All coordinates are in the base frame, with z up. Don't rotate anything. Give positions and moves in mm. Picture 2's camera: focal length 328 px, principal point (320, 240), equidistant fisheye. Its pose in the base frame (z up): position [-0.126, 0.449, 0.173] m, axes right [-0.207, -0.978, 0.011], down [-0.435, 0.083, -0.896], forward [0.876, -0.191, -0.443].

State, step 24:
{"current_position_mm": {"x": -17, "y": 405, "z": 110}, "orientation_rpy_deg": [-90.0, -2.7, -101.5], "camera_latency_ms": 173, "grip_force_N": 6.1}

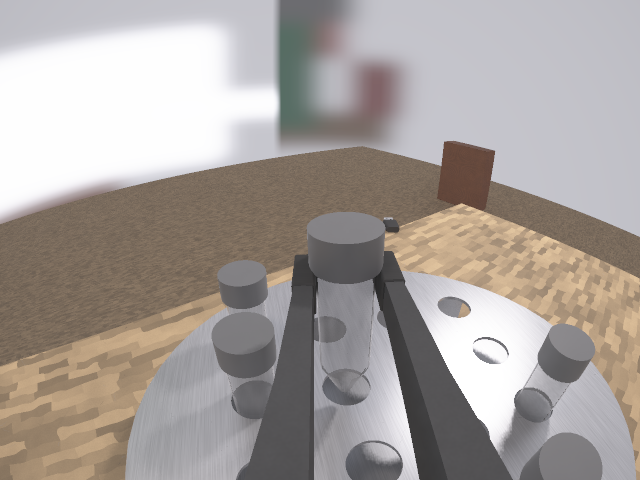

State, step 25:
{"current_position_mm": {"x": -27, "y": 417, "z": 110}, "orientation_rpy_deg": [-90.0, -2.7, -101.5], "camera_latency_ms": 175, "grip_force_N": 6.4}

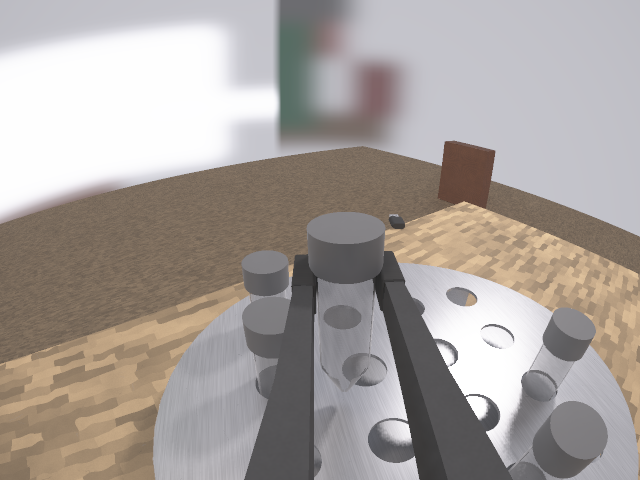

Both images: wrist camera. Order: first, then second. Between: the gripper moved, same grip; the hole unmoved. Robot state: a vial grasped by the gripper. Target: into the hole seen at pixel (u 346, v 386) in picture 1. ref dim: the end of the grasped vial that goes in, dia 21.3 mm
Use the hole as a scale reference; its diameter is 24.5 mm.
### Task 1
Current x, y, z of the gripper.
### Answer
{"x": -27, "y": 417, "z": 110}
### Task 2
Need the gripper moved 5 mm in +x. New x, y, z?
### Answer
{"x": -22, "y": 417, "z": 110}
